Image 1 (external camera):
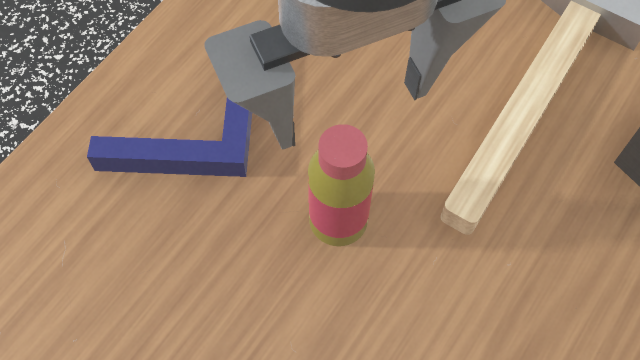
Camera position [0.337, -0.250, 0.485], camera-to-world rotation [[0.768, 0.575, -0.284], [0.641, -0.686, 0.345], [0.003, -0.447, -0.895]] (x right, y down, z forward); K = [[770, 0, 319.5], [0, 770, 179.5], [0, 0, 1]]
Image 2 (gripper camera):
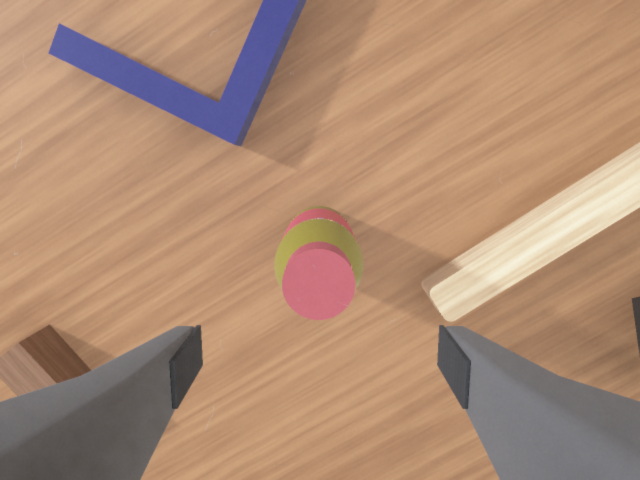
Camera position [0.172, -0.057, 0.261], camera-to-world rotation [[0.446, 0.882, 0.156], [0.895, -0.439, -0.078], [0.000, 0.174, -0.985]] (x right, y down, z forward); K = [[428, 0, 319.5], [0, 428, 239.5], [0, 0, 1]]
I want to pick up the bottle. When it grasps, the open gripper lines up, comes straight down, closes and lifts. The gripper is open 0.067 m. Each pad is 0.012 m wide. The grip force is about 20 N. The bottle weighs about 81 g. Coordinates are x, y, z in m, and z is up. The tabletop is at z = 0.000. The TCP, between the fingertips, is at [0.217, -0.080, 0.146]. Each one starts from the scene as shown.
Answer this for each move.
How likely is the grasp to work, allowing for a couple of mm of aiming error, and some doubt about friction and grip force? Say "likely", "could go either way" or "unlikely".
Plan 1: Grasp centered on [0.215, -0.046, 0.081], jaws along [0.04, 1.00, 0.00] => unlikely
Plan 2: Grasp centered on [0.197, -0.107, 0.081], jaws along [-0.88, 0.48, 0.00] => unlikely
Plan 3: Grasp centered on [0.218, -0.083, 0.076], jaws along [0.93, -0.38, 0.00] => likely
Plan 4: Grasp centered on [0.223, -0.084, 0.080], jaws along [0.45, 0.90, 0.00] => could go either way
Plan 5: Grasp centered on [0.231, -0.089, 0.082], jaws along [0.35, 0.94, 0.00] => unlikely
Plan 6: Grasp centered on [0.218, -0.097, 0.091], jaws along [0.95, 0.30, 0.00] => unlikely
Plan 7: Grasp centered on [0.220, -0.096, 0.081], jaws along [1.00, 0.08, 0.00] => unlikely
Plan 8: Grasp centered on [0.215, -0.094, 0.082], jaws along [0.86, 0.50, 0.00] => unlikely
